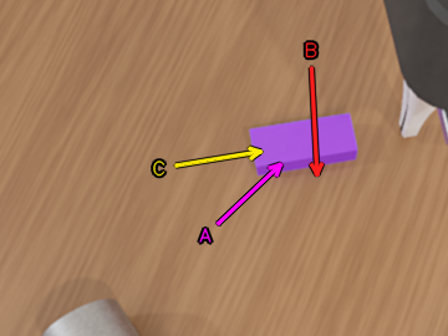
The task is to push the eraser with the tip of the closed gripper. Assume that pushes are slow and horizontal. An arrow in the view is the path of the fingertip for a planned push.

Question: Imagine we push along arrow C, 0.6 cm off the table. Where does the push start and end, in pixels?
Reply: From (176, 165) to (260, 151)

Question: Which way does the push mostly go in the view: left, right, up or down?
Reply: right

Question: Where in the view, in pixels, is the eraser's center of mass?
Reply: (303, 144)

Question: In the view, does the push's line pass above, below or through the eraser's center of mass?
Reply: Through it

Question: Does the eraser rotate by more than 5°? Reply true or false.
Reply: false
